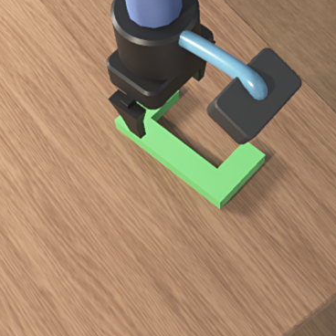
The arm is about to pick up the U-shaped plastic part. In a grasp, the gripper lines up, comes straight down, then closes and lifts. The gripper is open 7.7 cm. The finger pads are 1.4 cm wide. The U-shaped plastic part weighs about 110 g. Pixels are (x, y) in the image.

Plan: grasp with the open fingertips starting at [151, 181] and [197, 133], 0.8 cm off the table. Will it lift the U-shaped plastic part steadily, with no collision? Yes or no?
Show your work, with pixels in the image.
Way in: clear.
The fingers overlap it by 1.0 cm from their tips.
Width at the pads: 2.7 cm
Once gripped, the pads press on it head-on.
Weight: about 110 g
Center of mass: [183, 146], 1.5 cm horizontally from the middle of where it's gripped
The pads can hold that.
Answer: Yes
